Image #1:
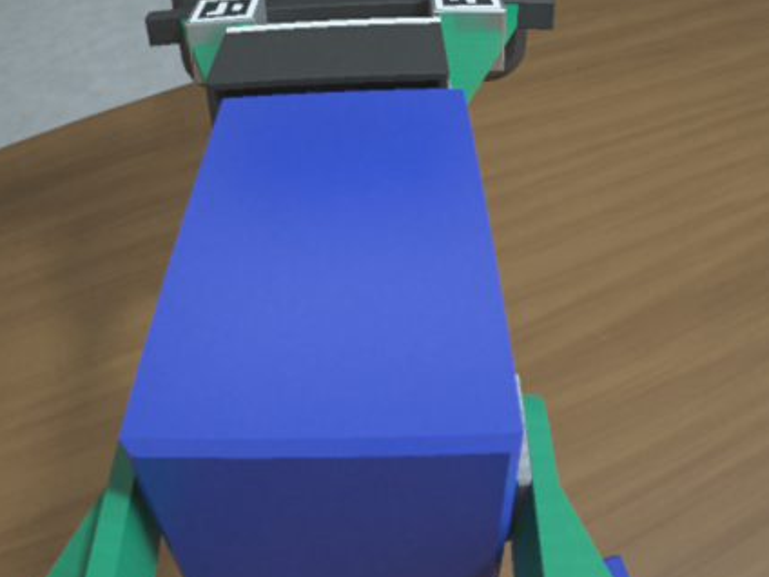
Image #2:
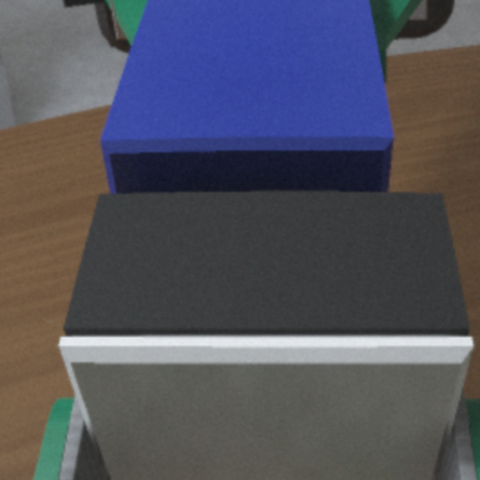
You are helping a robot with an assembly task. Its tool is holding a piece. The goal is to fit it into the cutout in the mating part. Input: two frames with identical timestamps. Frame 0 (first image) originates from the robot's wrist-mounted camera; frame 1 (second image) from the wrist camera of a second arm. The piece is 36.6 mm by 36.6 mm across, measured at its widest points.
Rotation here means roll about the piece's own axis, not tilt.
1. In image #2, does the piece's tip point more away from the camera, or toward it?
Toward
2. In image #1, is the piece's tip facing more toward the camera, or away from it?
Away
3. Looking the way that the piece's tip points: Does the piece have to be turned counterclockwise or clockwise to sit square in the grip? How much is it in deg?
Clockwise, 4 degrees
